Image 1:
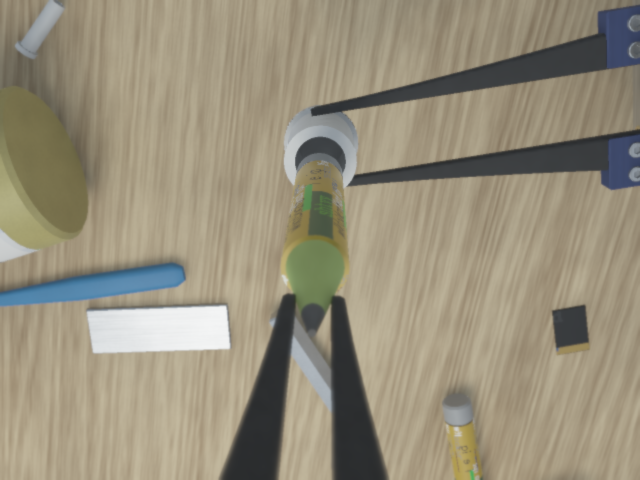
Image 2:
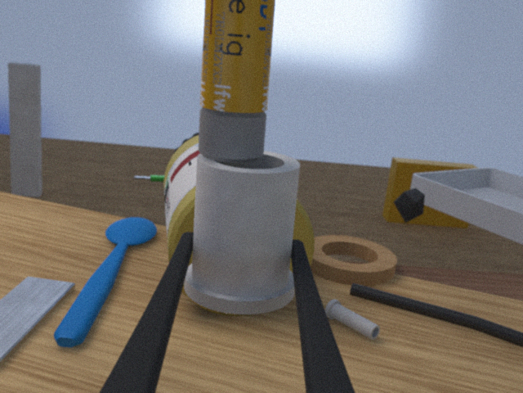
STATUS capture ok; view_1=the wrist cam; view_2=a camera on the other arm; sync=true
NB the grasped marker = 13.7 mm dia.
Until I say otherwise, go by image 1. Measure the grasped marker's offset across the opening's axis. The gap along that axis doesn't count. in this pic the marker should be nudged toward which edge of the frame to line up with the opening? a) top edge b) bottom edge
a
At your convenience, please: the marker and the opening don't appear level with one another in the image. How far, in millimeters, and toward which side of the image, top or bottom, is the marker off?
Toward the bottom, 4 mm
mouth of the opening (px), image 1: (320, 161)
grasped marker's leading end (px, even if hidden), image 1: (319, 175)
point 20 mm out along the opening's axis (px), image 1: (319, 178)
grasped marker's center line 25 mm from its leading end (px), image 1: (318, 198)
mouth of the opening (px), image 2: (248, 160)
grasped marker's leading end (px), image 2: (230, 156)
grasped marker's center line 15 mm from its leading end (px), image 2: (235, 83)
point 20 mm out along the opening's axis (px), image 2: (255, 62)
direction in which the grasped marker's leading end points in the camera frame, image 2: [-0.08, 0.96, 0.29]
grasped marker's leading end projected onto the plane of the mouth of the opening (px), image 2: (230, 157)
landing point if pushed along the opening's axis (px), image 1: (319, 174)
